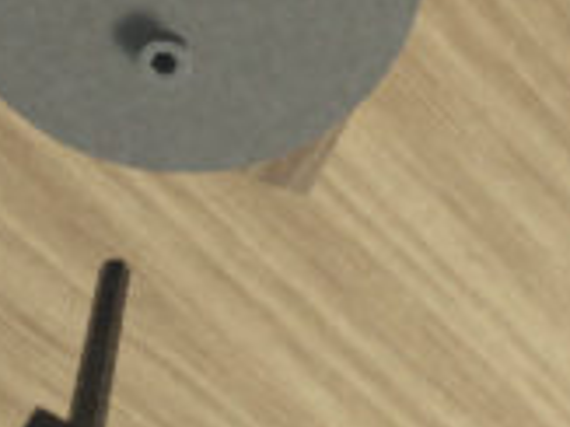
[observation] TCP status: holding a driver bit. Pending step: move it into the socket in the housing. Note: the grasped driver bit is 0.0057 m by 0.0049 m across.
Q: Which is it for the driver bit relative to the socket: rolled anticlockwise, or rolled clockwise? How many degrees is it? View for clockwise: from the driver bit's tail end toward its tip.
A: Can't tell exactly from this view: somewhere between 30° clockwise and 8° anticlockwise. A closer look or another angle would help.
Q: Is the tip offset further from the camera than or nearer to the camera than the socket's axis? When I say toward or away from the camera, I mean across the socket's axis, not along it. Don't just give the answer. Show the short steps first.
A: Tip at [115, 268], socket at [163, 63]
Gap along the axis ≈ 61.1 mm
Pushed straight in, it lands at [152, 89]
Its miss has a component of 27.2 px further from the camera
Scale that way ≈ 3.67 px/mm
Offset = 27.2 / 3.67 = 7.4 mm
=> further
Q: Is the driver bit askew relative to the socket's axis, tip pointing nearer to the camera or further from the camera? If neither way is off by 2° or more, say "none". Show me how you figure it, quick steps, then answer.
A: If it were straight, the driver bit would be seen about 44° from end-on
It's seen about 39° from end-on
Its tail end leans 44 - 39 = 5° nearer to the camera, so its tip points further from the camera
=> further
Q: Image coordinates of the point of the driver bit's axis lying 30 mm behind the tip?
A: [92, 392]
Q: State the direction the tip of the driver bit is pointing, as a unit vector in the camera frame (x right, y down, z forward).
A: [0.14, -0.48, 0.86]
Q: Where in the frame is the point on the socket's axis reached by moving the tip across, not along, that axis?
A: [128, 240]
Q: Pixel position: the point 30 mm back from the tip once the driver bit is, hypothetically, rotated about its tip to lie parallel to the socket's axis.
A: [87, 404]
